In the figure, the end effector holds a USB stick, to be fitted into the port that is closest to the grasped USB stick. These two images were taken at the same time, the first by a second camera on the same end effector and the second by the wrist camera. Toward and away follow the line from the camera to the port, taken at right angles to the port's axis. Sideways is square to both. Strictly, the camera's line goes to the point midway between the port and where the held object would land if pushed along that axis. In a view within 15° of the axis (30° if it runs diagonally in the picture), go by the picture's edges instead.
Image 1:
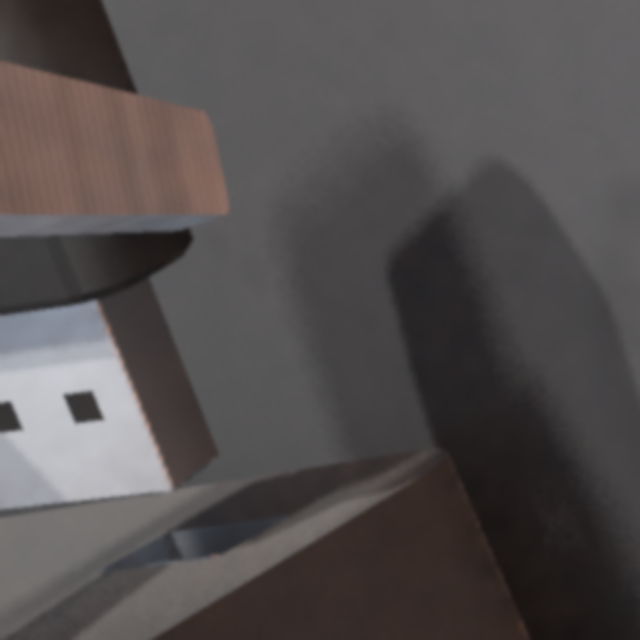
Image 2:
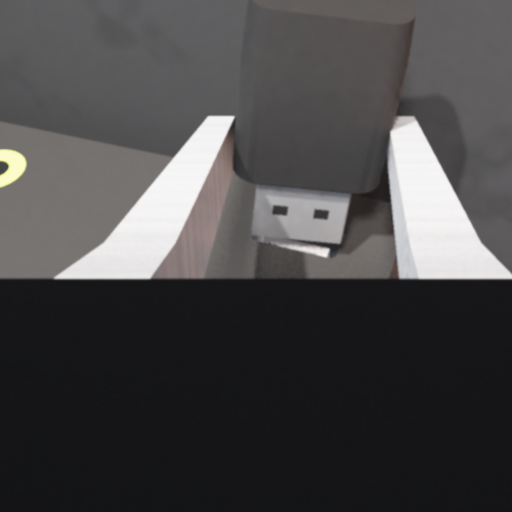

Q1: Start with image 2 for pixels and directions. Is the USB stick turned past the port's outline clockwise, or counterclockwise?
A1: counterclockwise
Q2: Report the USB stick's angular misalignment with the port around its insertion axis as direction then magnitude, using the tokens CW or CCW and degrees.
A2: CCW 17.1
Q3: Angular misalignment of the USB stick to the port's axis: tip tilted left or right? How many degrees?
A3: left, 7.7 degrees
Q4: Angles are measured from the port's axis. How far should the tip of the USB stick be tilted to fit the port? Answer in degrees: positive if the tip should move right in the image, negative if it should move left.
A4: +7.7°
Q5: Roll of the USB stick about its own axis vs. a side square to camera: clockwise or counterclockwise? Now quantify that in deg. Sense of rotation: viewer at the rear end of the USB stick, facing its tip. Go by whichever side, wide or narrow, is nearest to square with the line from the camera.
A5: counterclockwise, 4.0 degrees
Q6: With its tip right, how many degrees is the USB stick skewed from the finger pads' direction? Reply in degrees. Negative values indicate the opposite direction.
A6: -8.1
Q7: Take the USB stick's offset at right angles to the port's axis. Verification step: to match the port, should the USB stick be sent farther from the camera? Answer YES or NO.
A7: YES
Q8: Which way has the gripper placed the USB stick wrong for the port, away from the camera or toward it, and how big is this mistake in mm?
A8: Toward the camera, 4.0 mm.
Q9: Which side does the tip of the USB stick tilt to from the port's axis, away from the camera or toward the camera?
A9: away
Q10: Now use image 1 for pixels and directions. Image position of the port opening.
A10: [191, 544]
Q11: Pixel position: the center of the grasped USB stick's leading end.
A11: [108, 485]
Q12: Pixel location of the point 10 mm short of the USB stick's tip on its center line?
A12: [40, 324]
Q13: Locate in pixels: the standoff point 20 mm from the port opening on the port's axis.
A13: [42, 232]
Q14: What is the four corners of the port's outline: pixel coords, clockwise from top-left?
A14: [95, 572], [167, 532], [290, 515], [217, 557]
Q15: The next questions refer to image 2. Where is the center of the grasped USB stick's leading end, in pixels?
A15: [297, 227]
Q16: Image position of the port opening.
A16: [297, 236]
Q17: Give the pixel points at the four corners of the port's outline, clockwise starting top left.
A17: [263, 215], [345, 233], [334, 258], [249, 239]
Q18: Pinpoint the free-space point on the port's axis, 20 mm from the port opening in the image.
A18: [292, 126]
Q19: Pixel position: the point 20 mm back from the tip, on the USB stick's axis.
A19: [314, 118]
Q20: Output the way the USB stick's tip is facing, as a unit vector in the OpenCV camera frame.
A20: [-0.14, 0.72, 0.68]
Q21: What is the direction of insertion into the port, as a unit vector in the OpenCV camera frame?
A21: [0.00, 0.78, 0.63]
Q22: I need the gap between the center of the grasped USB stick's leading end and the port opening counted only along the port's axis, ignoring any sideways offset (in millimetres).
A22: 5.7 mm
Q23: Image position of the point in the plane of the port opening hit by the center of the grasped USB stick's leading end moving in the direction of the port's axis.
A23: [298, 256]
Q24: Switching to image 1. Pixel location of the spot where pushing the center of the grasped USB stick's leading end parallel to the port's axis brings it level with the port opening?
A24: [151, 573]
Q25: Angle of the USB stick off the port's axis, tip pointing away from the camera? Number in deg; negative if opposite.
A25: +8.8
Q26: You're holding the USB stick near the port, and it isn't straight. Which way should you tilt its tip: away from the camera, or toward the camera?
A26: toward
